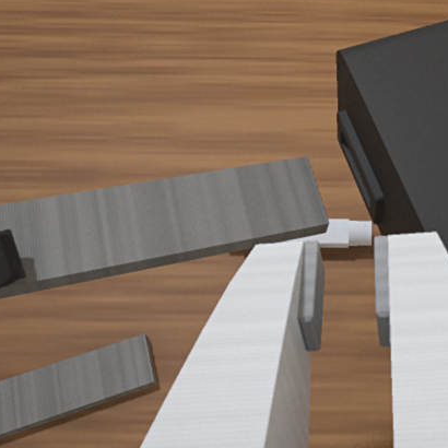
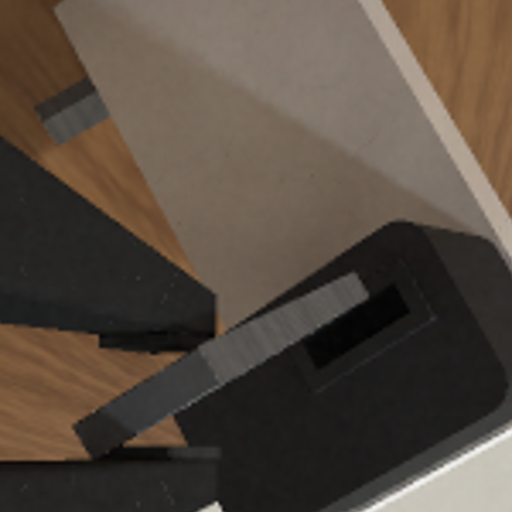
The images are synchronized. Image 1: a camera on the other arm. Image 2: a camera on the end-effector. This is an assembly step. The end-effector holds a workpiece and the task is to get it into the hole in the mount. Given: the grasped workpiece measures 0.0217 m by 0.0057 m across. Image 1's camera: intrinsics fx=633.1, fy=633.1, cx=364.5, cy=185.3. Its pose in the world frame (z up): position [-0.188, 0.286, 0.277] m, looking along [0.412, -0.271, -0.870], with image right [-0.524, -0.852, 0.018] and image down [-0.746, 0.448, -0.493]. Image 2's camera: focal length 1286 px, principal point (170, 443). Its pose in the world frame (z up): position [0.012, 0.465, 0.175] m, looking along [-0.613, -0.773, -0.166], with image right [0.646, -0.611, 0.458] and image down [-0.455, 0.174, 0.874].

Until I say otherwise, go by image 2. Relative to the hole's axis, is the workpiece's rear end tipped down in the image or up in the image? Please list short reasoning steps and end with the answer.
Tip at (315, 312)
50 mm back along its center line: (236, 355)
If it were straight, that would be at (196, 311)
The difference has a component of 43.9 px down in the image
At about 6.29 px/mm, that's 43.9 / 6.29 = 7.0 mm
Its rear end leans asin(7.0 / 50) = 8° that way, so its tip points up in the image
Answer: Down
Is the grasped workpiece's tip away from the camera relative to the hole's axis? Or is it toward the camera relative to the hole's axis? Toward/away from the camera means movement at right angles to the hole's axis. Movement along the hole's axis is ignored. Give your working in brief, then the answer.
Image 2: tip at (315, 312), hole at (354, 327)
Image 1: tip at (317, 193), hole at (354, 168)
Let g be the gap along the axis, d the offset away from image 2's camera, and s the offset downward in image 2
s ≈ -2.9 mm
In image 2 it looks 7.6 mm out along the axis: 0.35 g + 0.94 d + 0.01 s = 7.6
In image 1 it looks 12.1 mm out along the axis: 0.98 g + 0.01 d - 0.18 s = 12.1
Solving: g = 11.8 mm, d = 3.7 mm
Answer: Away
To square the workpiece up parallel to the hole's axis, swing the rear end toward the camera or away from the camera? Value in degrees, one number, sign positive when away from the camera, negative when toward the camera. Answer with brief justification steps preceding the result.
Tip at (315, 312)
50 mm back along its center line: (236, 355)
If it were straight, that would be at (196, 311)
The difference has a component of 37.6 px toward the camera
At about 5.61 px/mm, that's 37.6 / 5.61 = 6.7 mm
Its rear end leans asin(6.7 / 50) = 8° that way, so its tip points away from the camera
Answer: 8
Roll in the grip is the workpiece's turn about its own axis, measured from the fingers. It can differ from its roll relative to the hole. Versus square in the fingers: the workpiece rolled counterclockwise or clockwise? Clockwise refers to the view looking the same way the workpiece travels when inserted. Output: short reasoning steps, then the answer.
Across its tip, its midline runs from (307, 300) to (322, 325)
Square in the fingers, that would run from (314, 298) to (316, 327)
So it's rolled about 28° counterclockwise
Answer: Counterclockwise
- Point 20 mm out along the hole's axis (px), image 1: (285, 190)
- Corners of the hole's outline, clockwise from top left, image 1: (340, 128), (370, 196), (369, 208), (341, 142)
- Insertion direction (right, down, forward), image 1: [0.93, -0.30, 0.19]
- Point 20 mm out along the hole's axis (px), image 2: (317, 328)
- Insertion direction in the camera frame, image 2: [0.48, -0.09, 0.87]
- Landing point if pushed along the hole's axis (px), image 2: (337, 312)
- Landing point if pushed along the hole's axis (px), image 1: (357, 181)
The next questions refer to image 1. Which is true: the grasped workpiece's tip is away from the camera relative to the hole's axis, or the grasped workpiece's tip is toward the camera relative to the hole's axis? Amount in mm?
Away, 3.1 mm
